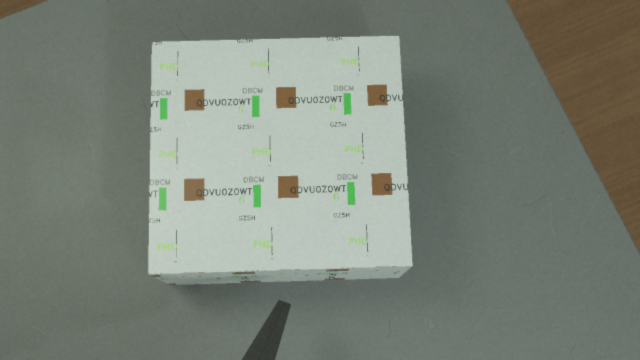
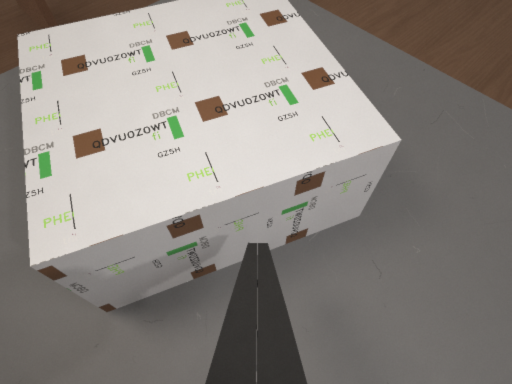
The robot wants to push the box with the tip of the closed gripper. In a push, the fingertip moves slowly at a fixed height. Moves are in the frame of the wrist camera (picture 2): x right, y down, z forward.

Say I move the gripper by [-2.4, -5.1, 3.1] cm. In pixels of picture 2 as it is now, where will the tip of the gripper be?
[218, 163]

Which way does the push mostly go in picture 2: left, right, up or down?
up

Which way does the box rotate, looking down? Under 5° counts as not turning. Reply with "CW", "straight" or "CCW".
straight

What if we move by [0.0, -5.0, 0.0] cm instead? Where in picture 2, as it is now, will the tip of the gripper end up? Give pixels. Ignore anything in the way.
[257, 160]

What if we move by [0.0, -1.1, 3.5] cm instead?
[257, 226]

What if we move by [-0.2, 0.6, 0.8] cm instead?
[254, 264]

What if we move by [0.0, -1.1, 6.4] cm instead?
[257, 223]

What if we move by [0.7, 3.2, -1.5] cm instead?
[272, 327]

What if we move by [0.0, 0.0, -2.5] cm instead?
[258, 265]

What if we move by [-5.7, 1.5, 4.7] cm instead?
[171, 264]

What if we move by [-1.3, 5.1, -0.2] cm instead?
[233, 354]
